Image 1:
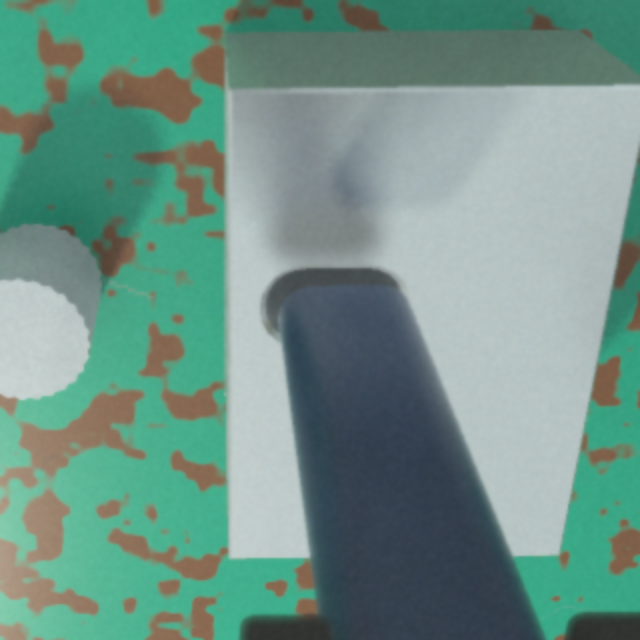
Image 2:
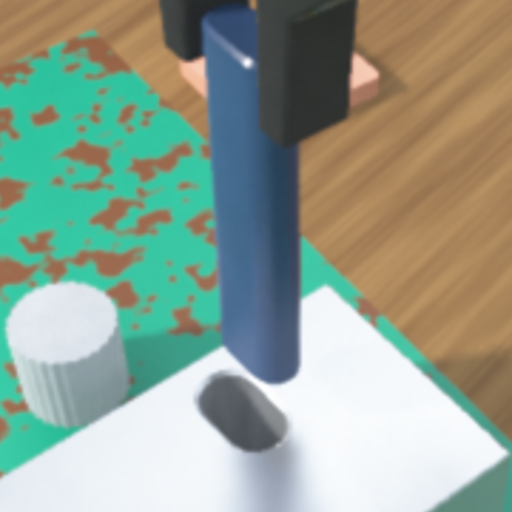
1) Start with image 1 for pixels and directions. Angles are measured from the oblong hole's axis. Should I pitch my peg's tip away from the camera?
No.

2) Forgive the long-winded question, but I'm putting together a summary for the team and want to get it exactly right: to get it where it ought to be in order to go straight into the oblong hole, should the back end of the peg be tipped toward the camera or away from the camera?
Away

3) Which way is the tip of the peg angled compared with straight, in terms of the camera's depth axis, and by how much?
Away from the camera, 2°

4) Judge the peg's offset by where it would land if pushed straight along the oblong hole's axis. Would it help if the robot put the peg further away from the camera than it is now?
Yes
